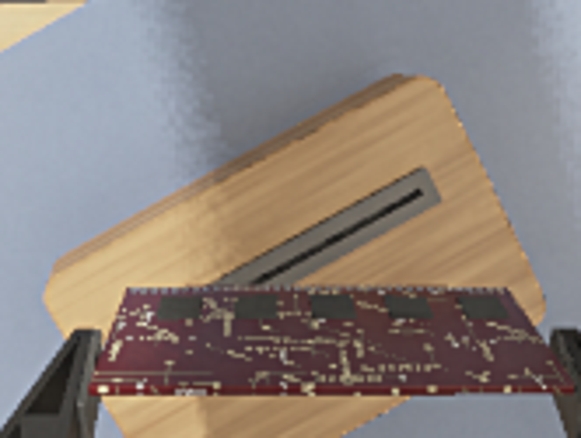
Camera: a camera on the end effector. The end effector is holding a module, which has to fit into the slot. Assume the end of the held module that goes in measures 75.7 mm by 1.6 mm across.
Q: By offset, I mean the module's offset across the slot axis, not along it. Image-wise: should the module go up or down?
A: Down

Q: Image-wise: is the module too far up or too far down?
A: Too far up

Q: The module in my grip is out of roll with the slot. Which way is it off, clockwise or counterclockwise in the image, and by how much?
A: Clockwise, by 27.9°.

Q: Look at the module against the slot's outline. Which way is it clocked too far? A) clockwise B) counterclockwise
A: A

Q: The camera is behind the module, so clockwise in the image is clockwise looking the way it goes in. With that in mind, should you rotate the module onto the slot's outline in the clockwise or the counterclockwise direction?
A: Rotate it in the counterclockwise direction.

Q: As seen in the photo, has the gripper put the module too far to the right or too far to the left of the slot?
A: It has put it too far to the left.

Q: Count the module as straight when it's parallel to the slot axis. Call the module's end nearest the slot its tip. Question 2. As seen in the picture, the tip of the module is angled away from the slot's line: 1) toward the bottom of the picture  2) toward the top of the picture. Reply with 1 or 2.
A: 2

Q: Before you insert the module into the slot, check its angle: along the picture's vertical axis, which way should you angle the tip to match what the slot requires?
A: Down

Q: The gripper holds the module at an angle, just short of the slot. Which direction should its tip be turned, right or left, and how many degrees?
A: Left, 6.5 degrees
